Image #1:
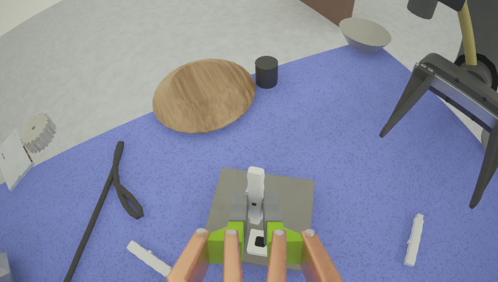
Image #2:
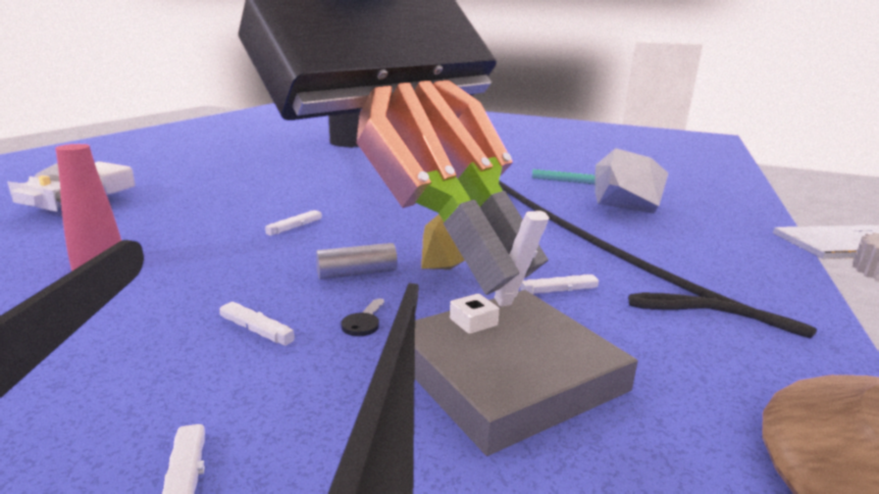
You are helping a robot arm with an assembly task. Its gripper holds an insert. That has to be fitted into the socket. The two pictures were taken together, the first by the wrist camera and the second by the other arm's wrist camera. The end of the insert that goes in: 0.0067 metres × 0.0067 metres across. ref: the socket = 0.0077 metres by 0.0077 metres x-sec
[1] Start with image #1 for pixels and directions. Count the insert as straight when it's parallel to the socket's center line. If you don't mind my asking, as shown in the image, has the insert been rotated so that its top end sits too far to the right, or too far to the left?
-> Its top end sits 3° too far to the right.
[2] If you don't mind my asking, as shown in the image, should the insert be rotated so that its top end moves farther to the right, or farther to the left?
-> Its top end should move 3° farther to the left.
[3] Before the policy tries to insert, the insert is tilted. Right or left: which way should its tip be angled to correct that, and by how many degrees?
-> Right, 3 degrees
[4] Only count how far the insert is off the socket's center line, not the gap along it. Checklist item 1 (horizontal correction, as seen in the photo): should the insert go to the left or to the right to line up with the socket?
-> Right
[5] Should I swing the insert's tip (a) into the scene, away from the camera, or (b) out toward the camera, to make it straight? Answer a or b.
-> a
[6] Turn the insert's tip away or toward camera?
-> away
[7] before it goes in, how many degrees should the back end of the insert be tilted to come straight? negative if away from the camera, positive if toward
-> +18°
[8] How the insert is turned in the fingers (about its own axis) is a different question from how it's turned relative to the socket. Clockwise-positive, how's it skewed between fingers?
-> +17°
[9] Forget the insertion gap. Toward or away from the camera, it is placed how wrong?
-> Too far away from the camera
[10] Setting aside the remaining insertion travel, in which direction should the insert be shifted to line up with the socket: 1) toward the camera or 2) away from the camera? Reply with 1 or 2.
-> 1
